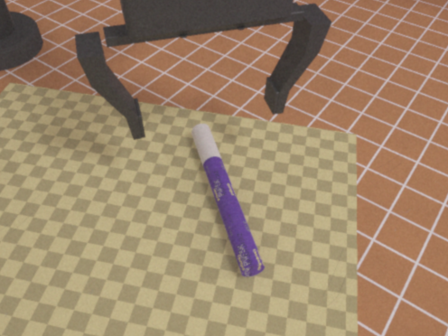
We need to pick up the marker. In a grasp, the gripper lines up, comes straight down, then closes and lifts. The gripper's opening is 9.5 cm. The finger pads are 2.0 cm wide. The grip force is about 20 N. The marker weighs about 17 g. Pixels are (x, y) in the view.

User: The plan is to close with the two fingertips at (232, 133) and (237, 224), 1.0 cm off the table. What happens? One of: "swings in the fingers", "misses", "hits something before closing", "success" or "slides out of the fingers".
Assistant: hits something before closing
